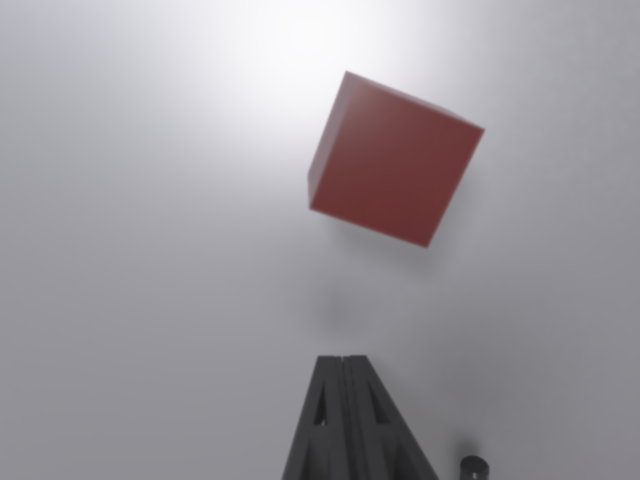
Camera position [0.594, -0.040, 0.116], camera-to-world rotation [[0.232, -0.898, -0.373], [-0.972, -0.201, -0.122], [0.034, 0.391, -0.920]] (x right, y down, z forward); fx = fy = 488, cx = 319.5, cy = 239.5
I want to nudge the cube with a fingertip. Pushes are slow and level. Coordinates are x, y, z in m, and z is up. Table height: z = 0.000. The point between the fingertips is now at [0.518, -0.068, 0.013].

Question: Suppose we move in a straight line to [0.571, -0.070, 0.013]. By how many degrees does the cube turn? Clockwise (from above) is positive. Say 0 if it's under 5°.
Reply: -24
